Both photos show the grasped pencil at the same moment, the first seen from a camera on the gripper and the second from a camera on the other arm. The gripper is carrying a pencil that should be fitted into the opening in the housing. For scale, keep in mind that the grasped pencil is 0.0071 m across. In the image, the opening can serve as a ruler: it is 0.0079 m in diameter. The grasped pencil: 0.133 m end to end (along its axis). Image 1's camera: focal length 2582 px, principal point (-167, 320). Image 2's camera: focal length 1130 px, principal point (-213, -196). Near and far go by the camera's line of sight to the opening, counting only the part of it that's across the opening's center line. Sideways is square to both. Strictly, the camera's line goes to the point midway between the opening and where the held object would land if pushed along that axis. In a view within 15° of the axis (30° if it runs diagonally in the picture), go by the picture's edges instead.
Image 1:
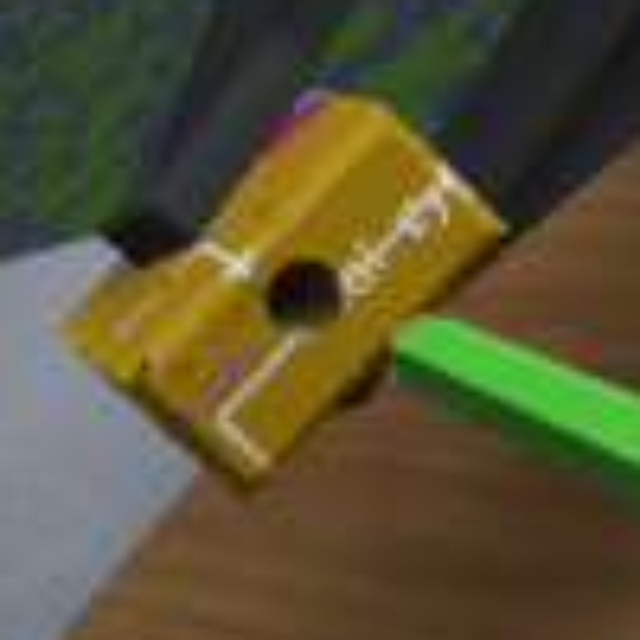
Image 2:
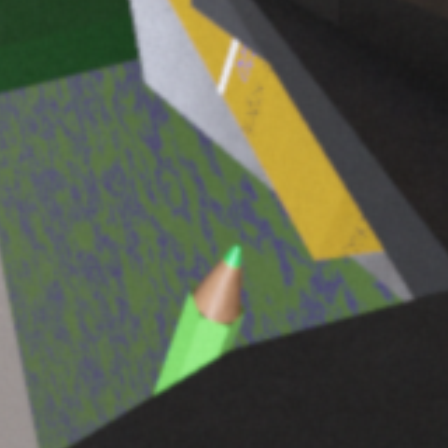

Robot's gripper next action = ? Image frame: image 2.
It's lined up and straight, so guide it straight in.
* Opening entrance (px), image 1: (304, 298)
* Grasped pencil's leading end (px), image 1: (384, 332)
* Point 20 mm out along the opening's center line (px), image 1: (364, 325)
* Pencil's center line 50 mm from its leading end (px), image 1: (600, 433)
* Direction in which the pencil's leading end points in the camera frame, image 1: [-0.09, -0.13, 0.99]
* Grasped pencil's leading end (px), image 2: (238, 245)
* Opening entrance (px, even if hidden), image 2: (288, 110)
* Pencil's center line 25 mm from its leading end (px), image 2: (198, 351)
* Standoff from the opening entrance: 25.8 mm
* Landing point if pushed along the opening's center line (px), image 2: (288, 111)
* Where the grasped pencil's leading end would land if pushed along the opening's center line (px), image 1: (304, 296)

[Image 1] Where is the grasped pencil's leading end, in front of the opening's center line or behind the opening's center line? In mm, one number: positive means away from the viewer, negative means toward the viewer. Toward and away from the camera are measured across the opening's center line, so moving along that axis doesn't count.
-0.1
